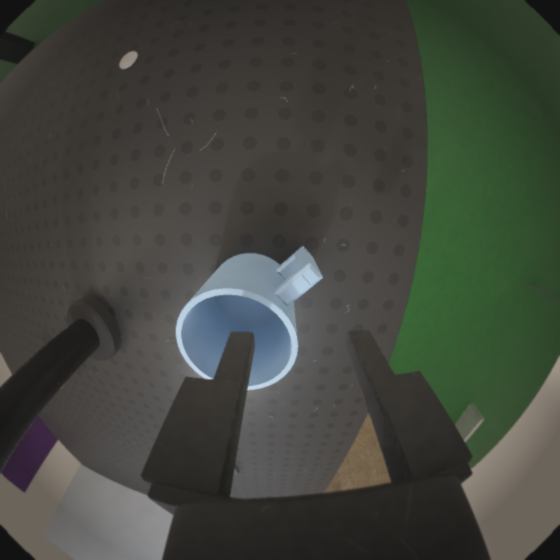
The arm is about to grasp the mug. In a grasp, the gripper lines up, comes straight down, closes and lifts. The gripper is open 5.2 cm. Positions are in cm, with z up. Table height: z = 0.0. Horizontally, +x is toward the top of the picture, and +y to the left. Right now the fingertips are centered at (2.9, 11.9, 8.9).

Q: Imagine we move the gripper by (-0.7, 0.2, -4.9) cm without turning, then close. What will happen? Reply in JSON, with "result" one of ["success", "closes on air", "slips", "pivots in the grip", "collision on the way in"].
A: {"result": "success"}
